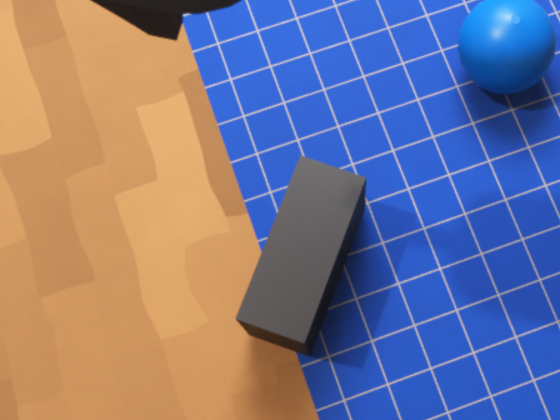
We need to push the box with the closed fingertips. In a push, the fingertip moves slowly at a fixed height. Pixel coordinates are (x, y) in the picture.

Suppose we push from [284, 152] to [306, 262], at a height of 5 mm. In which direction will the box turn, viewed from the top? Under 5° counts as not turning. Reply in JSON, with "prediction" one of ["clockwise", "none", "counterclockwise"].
{"prediction": "clockwise"}
